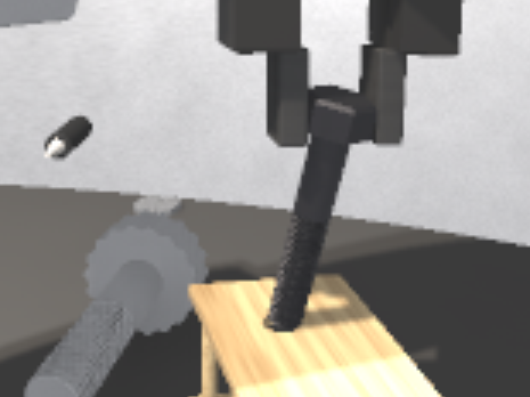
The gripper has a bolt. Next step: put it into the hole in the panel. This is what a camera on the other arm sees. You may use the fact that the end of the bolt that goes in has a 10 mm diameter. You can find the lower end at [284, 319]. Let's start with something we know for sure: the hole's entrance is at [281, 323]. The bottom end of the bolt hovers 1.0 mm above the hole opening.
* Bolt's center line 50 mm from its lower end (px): [327, 151]
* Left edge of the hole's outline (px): [262, 321]
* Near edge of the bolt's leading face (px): [283, 329]
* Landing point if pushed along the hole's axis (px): [284, 322]
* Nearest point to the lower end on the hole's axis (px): [281, 319]
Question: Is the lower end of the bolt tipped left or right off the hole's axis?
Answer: Left
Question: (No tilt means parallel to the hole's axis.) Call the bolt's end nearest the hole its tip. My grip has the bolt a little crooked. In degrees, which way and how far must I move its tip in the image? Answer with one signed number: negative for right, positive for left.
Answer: -9°
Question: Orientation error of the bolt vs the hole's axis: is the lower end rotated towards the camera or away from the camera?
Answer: Away
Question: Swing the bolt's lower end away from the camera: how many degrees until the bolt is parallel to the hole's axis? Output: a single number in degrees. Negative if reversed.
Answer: -7
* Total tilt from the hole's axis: 11 deg
